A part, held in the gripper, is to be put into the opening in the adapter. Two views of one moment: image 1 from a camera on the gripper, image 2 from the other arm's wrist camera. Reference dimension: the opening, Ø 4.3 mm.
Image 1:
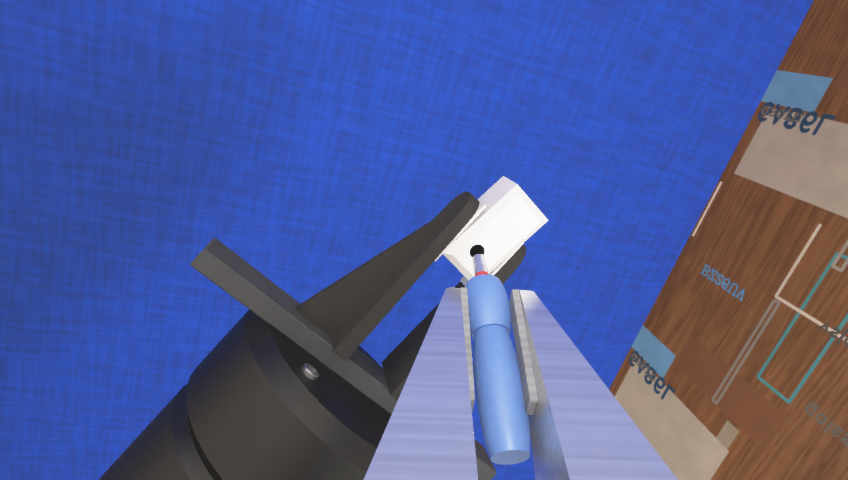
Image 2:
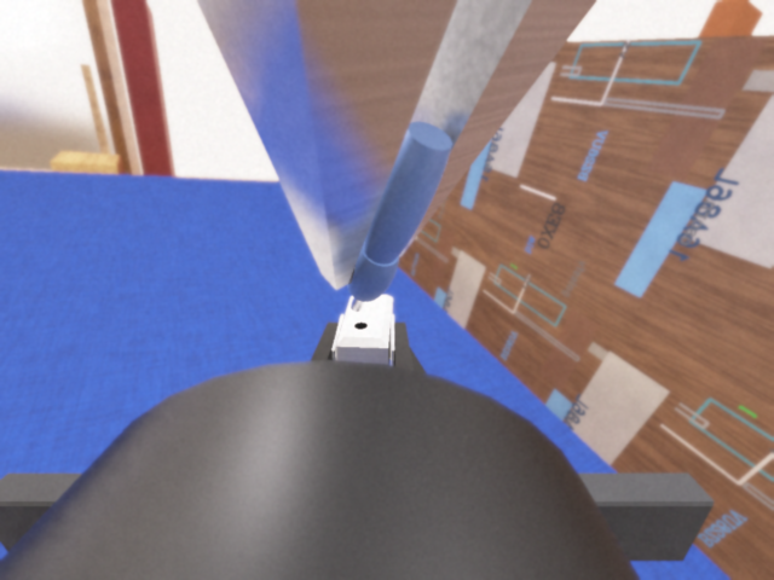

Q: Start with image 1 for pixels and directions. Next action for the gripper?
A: Swing the part's tail end 4 degrees right and 30 degrees toward the top of the picture, pivoting on its leading end. Shift the part 1.1 mm right. Then guide it straight in.
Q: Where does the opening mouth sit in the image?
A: [477, 251]
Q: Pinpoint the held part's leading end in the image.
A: [478, 258]
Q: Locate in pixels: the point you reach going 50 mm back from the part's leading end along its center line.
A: [507, 437]
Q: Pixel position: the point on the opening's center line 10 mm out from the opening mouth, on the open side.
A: [485, 263]
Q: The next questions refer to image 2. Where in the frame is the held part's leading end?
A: [356, 306]
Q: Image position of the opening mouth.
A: [361, 325]
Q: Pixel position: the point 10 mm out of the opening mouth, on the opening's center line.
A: [359, 296]
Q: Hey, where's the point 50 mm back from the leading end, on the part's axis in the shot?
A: [421, 157]
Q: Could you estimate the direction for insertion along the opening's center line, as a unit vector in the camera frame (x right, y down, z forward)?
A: [0.01, 0.88, 0.47]
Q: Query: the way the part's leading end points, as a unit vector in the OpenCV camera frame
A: [-0.30, 0.57, 0.76]
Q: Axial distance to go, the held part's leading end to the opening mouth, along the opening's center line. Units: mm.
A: 6.9 mm
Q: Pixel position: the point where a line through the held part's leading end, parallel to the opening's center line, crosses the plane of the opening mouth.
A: [357, 326]
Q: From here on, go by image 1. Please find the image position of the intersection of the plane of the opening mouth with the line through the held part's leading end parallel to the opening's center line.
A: [473, 250]
